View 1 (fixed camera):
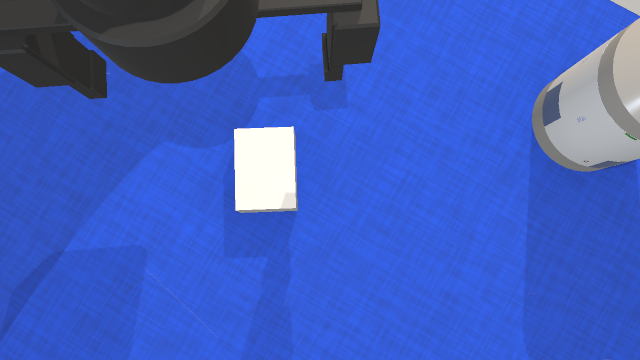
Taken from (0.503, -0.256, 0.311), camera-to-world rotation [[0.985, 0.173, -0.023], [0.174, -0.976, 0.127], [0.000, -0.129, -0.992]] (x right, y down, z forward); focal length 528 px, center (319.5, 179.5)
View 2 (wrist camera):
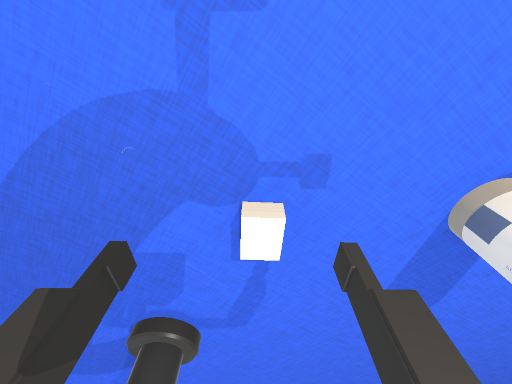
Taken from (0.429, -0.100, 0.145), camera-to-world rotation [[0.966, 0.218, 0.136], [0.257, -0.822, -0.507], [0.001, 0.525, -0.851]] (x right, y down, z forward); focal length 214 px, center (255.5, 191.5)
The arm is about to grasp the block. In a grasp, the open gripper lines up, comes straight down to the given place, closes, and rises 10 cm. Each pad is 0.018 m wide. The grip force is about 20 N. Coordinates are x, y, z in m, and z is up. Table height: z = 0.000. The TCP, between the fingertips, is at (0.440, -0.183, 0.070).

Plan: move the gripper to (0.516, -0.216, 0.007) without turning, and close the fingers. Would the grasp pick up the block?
No

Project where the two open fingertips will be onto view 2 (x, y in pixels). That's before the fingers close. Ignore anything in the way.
(258, 239) and (374, 239)

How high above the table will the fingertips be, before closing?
0.007 m
